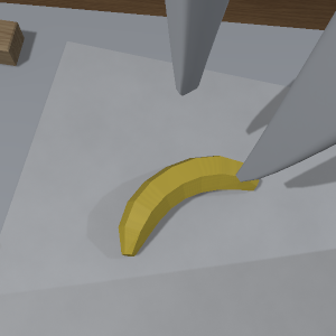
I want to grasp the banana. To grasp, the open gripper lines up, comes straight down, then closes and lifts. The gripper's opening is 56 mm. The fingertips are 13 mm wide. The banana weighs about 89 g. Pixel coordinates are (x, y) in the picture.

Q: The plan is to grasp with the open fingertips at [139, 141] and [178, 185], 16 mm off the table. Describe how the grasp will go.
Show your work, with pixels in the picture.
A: Way in: a finger hits the banana at [179, 179].
Answer: A finger hits the banana on the way in.
